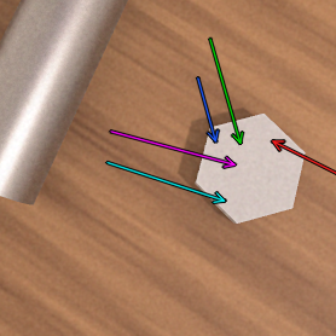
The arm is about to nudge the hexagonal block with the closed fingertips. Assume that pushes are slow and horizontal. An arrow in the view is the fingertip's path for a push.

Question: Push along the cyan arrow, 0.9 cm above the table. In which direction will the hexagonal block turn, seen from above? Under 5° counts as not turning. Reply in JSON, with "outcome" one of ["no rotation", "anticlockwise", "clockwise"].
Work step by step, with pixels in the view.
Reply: The push goes from [107, 162] to [224, 200].
In the view, it goes mostly right.
The center of mass is at [248, 168].
The push's line passes below the center of mass.
Pushing right, below the center of mass, turns it counterclockwise.
Answer: {"outcome": "anticlockwise"}
